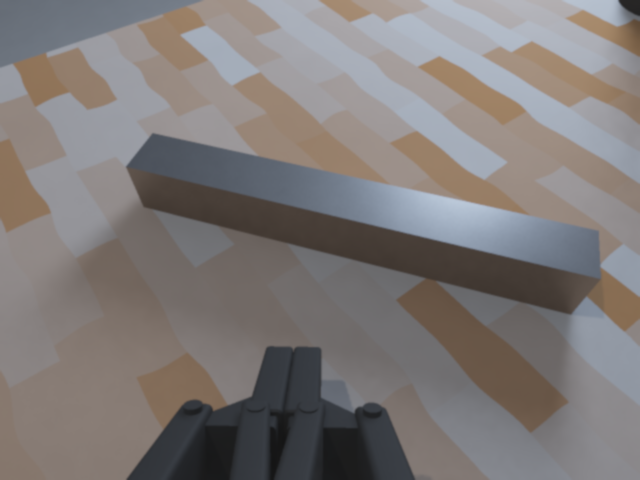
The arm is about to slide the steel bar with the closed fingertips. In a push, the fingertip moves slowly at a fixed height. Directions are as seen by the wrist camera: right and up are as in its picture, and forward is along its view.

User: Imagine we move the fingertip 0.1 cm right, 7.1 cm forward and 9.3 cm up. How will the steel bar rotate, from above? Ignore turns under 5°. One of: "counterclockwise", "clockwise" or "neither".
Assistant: clockwise
